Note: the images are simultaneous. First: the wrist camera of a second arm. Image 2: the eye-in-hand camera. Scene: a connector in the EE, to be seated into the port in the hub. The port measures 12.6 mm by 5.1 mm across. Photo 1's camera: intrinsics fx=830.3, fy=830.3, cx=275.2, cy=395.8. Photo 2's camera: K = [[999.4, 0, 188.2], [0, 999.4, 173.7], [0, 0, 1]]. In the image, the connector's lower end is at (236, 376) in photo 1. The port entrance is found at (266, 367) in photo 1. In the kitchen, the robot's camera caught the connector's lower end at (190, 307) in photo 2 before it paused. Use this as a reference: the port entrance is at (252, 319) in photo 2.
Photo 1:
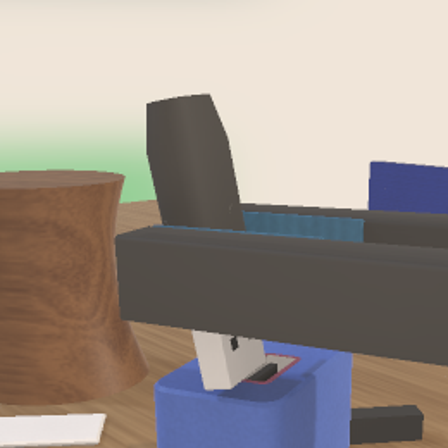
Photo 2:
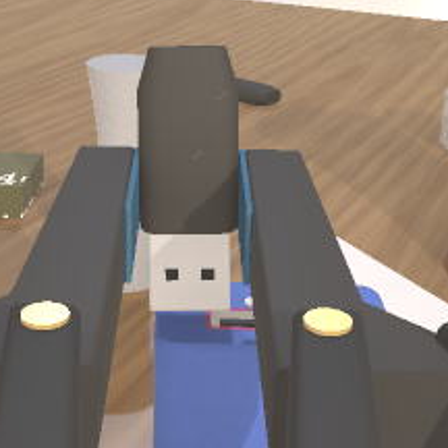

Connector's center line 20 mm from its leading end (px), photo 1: (208, 240)
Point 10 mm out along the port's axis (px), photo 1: (266, 305)
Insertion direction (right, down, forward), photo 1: [0.00, 0.94, 0.35]
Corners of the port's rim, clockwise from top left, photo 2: (210, 310), (292, 312), (295, 328), (211, 326)
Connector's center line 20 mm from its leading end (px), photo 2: (188, 176)
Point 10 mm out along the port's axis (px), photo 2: (255, 259)
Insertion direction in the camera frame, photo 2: [-0.02, 0.94, 0.34]
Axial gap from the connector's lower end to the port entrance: 1.6 mm
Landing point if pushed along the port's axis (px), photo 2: (190, 316)
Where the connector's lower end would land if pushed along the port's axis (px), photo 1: (236, 386)
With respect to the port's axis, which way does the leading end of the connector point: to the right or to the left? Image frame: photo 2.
Right
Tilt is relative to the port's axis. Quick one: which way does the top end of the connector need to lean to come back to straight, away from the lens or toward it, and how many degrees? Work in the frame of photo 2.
Toward the lens, 10.5°
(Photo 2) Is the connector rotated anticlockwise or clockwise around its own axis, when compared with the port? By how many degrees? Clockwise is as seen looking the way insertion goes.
0.0 deg
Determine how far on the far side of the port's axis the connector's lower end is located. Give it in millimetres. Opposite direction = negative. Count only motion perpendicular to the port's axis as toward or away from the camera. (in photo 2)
0.1
